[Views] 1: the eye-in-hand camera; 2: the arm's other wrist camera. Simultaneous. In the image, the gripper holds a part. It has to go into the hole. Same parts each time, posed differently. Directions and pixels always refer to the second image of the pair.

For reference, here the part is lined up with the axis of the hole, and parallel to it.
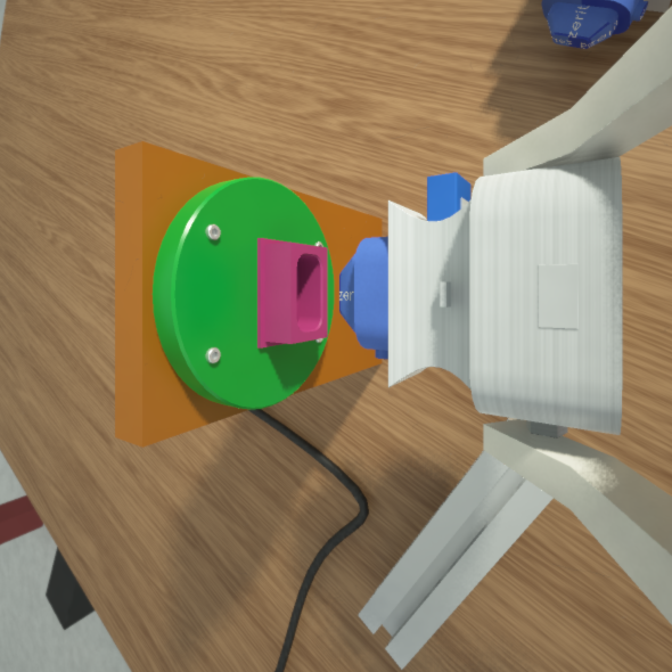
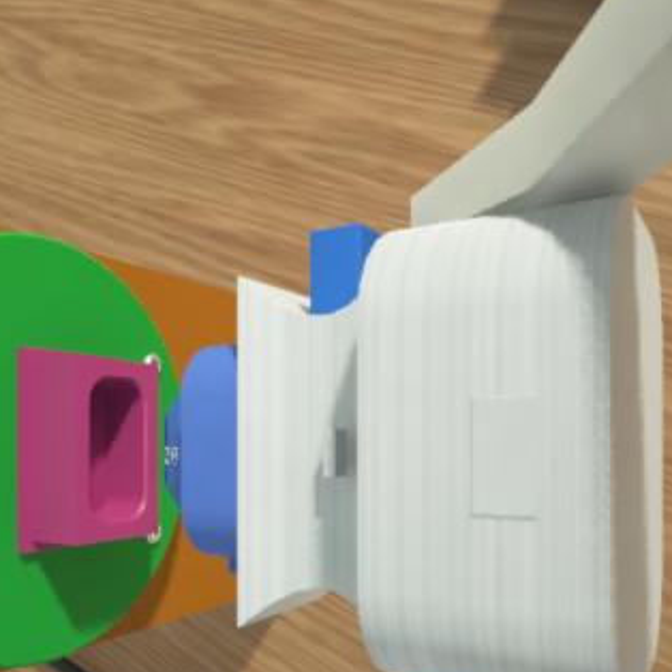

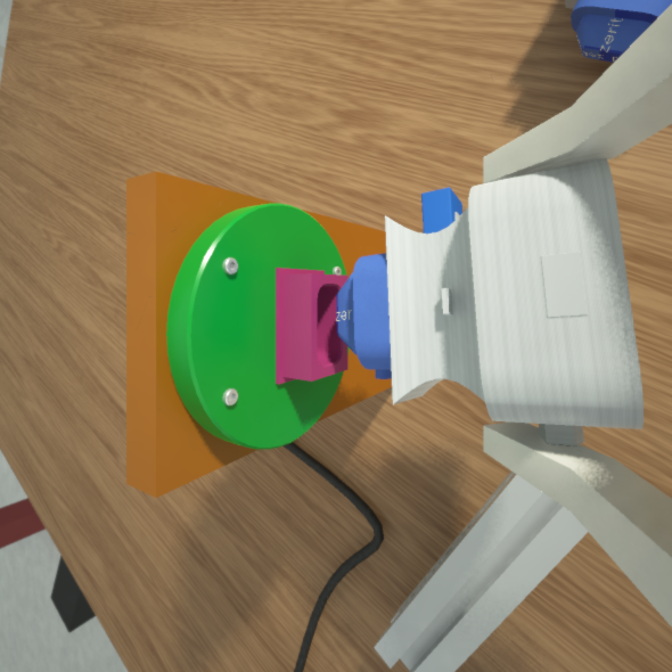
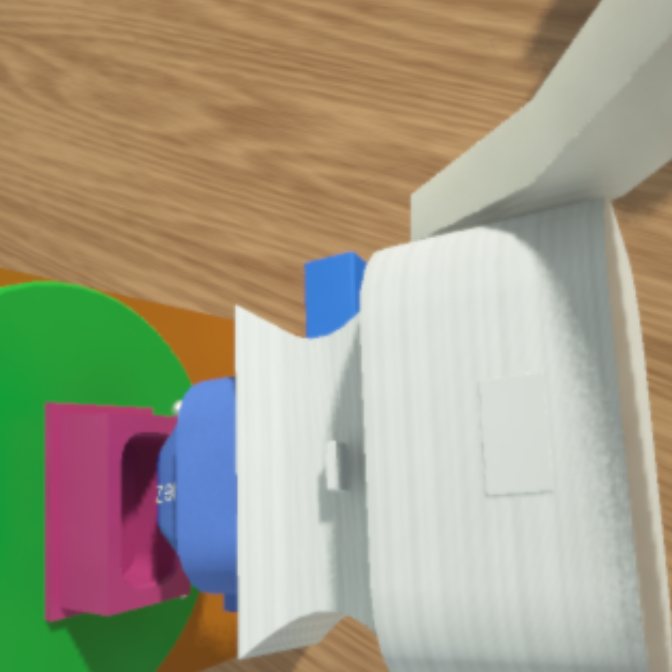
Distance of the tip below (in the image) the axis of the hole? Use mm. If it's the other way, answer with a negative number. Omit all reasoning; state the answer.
-3.3

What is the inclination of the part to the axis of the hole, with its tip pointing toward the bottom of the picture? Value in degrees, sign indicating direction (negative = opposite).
+6

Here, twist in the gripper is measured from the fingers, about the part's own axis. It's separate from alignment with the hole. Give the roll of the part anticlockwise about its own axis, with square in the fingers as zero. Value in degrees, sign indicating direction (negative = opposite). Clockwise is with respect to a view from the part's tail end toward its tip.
-8

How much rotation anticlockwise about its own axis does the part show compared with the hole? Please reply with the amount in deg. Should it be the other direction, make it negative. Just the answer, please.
-8
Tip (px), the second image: (172, 491)
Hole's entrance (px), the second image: (152, 509)
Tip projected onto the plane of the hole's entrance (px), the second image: (151, 490)
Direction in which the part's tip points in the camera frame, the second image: [-0.87, 0.10, 0.49]
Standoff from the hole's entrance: 4.8 mm

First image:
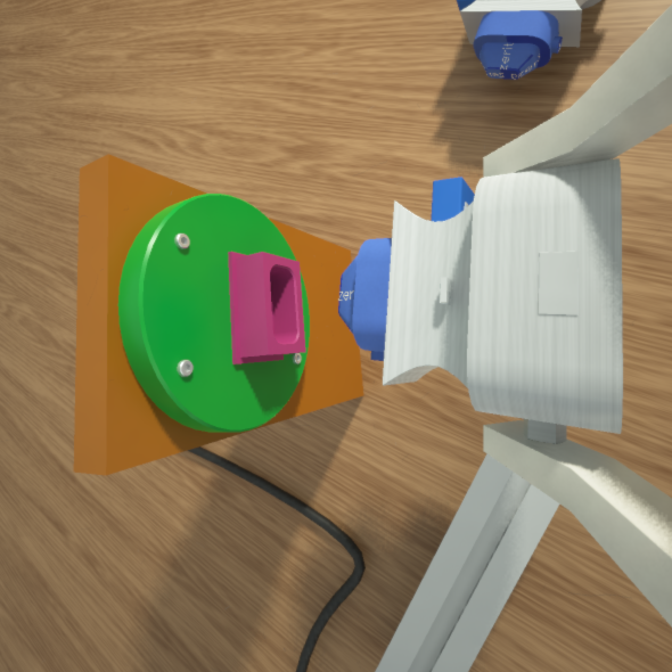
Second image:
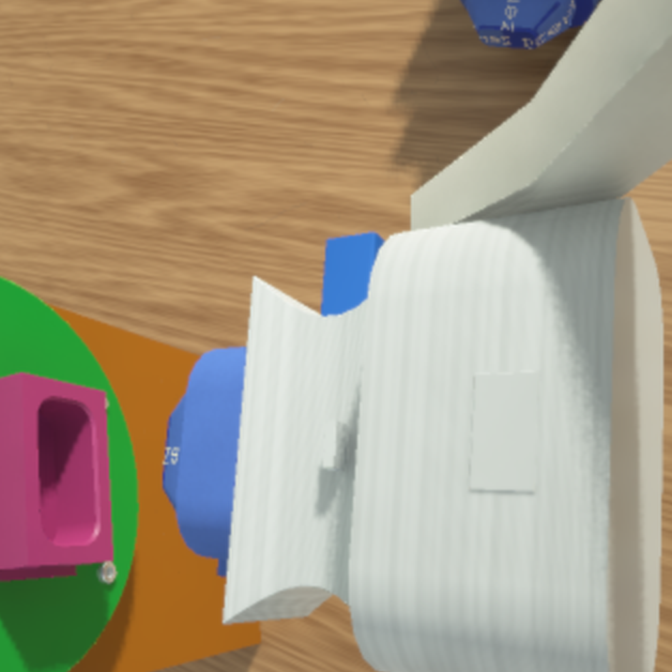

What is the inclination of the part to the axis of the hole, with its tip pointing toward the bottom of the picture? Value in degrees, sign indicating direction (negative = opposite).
-8

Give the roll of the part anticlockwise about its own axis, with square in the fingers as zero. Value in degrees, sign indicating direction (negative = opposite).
-9

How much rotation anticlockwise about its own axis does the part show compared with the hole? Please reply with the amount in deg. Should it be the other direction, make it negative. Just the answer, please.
-3
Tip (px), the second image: (179, 454)
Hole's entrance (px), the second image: (69, 471)
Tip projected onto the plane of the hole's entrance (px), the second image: (90, 470)
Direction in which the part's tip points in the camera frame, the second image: [-0.85, 0.00, 0.53]
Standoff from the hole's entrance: 20.8 mm

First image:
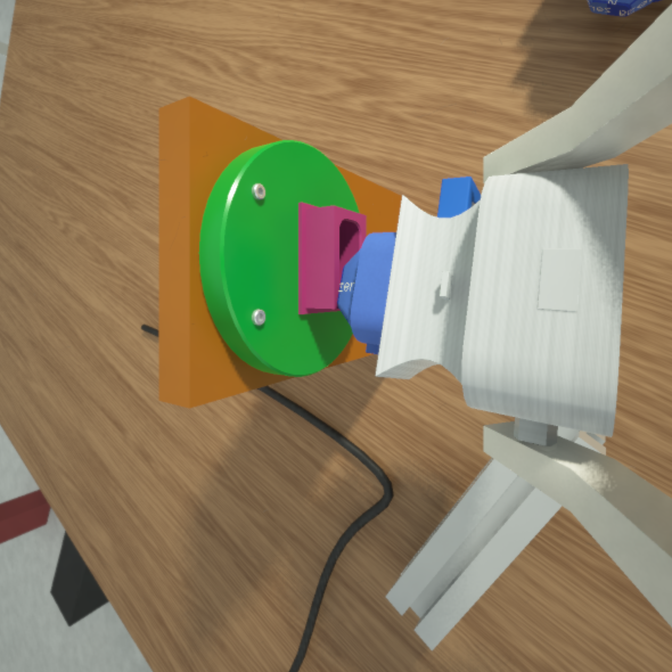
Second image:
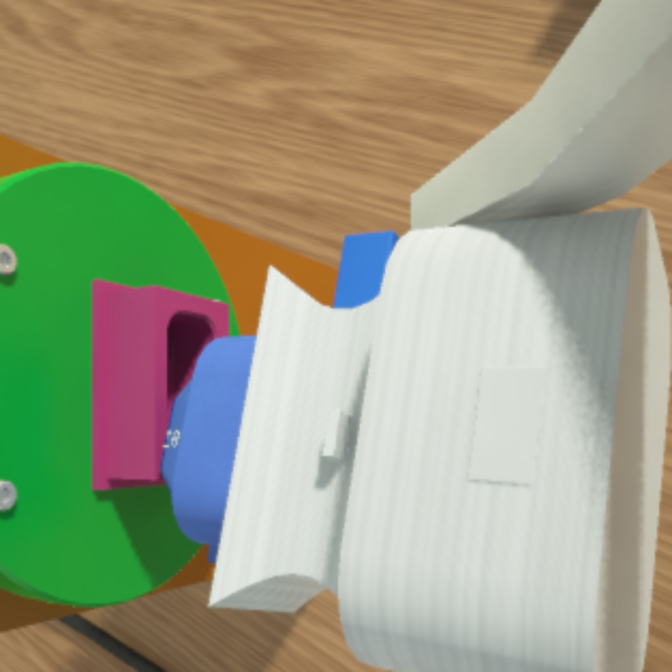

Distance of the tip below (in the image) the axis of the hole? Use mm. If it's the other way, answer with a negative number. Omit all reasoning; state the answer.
+9.6

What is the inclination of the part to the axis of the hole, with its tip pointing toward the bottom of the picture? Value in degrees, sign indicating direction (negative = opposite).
-3

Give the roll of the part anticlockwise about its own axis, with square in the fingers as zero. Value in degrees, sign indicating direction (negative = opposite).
-13

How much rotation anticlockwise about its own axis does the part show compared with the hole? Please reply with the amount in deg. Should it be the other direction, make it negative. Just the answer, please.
-13
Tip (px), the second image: (180, 440)
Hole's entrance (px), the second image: (194, 386)
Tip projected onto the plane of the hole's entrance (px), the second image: (174, 440)
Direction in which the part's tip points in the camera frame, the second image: [-0.84, -0.05, 0.54]
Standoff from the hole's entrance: 1.4 mm

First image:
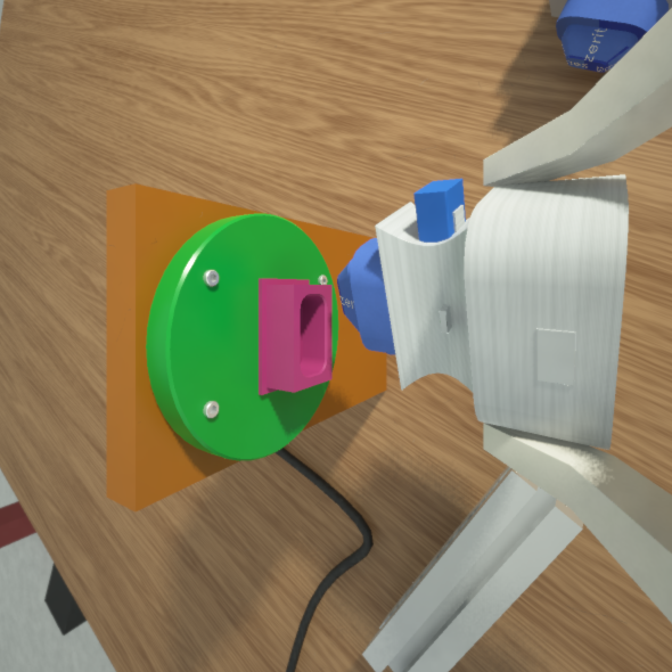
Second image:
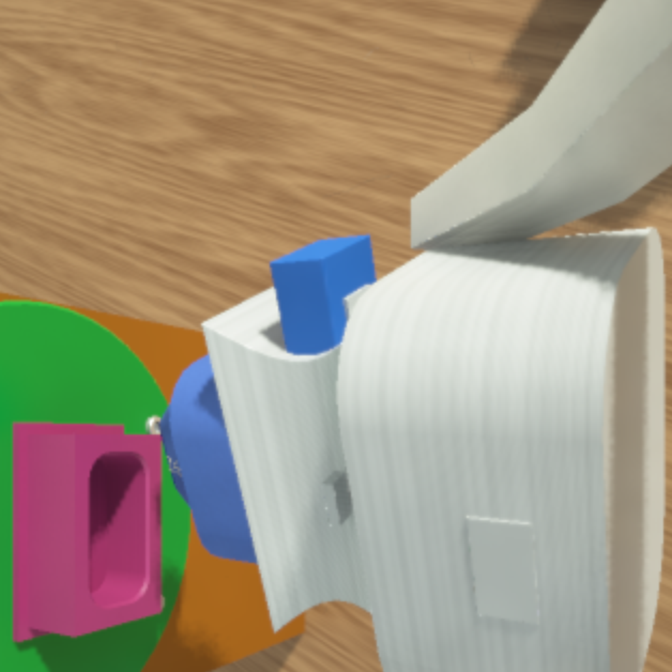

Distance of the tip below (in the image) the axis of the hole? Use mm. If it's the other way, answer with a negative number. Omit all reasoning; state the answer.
-14.5

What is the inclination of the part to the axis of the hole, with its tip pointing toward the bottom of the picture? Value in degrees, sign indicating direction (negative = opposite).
-3

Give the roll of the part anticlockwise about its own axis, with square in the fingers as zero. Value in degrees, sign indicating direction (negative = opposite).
+25

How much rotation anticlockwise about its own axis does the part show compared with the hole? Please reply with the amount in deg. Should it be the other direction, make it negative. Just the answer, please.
+25
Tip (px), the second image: (180, 449)
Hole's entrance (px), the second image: (121, 529)
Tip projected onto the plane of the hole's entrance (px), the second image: (143, 448)
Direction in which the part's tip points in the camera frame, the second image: [-0.84, -0.05, 0.54]
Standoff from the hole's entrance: 8.9 mm
